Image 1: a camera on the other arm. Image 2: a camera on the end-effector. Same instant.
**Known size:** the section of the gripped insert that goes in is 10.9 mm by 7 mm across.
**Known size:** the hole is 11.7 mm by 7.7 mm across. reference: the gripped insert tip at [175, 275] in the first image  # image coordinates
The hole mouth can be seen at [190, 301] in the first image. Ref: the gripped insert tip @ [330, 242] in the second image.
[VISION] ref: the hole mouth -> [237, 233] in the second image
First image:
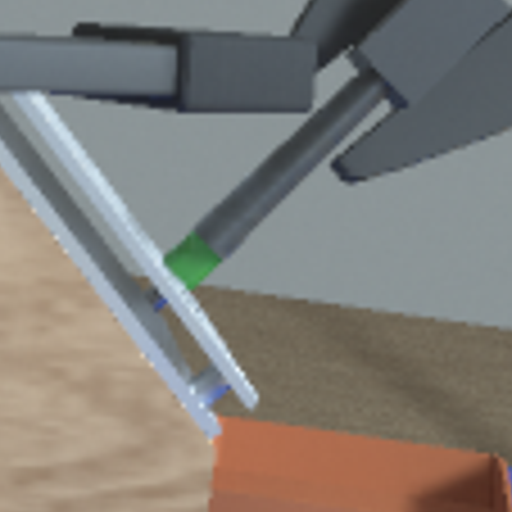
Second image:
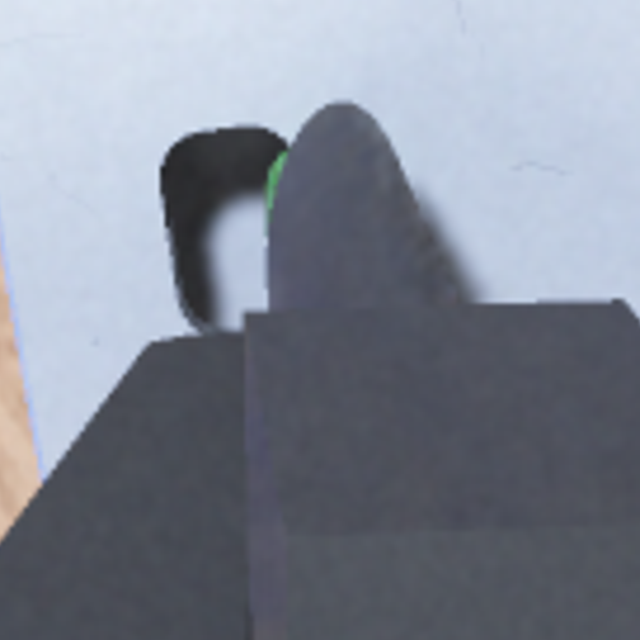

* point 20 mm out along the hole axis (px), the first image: [283, 230]
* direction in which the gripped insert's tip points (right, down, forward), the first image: [-0.71, 0.69, -0.14]
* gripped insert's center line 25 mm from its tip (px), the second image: [374, 362]
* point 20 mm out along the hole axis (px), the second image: [202, 327]
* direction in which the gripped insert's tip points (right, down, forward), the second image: [-0.12, -0.18, 0.98]
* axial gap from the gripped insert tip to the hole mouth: 0.1 cm
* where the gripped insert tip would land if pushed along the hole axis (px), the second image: [331, 239]
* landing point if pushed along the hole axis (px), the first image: [172, 277]

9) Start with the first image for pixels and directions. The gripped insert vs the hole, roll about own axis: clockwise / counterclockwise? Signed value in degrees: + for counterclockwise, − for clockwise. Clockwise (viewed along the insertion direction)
-8

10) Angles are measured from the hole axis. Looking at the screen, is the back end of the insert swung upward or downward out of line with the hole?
upward

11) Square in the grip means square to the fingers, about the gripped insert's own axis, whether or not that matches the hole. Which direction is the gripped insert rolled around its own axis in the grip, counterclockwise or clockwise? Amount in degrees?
0°

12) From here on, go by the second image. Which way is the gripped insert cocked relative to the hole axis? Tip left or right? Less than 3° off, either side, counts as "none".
left
